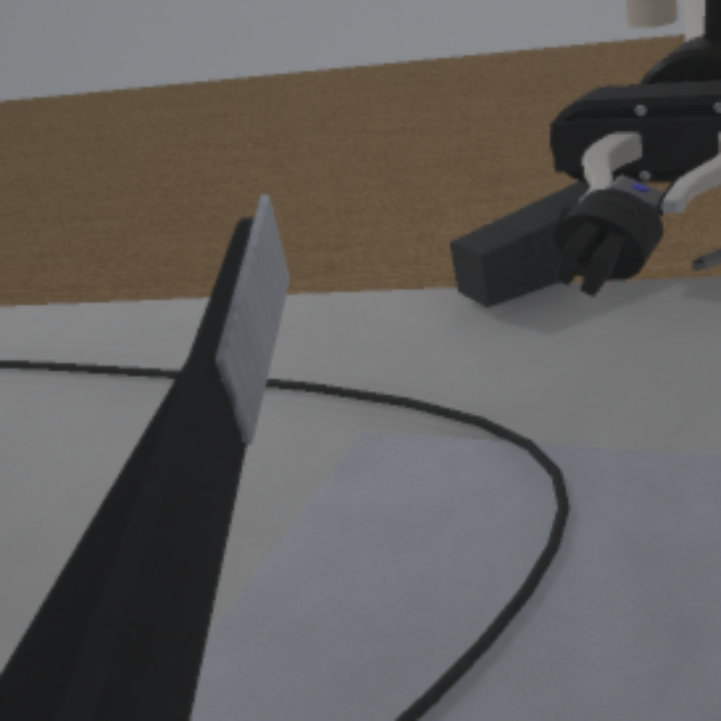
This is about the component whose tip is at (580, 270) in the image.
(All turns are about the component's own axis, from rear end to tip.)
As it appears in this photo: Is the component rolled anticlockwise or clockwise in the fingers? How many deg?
24° clockwise
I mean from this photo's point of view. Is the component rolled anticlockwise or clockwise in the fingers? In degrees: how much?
24° clockwise
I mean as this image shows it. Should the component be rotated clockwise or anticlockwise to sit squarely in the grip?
Anticlockwise
